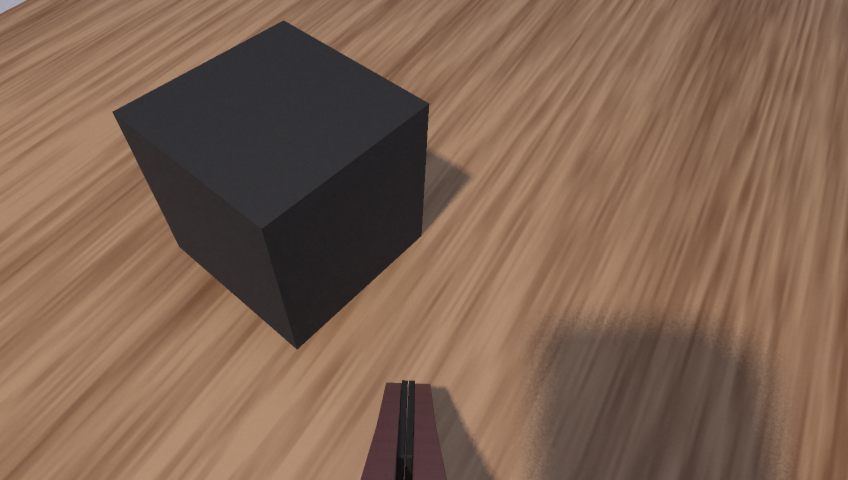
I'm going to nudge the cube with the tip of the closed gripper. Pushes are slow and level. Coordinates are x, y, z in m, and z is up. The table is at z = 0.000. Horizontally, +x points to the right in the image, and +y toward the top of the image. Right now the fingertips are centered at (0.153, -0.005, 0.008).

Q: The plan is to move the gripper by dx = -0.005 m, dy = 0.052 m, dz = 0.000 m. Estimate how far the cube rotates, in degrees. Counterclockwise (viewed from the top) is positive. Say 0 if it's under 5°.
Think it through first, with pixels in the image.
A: The push goes from (407, 401) to (391, 210).
In the image, it goes mostly up.
The center of mass is at (290, 183). Projected to the push's height, it's at (298, 221).
The push's line passes right of the center of mass.
Pushing up, right of the center of mass, turns it counterclockwise.
Answer: 22

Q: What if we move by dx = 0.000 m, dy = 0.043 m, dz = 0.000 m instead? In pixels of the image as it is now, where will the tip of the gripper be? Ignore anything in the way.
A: (410, 236)
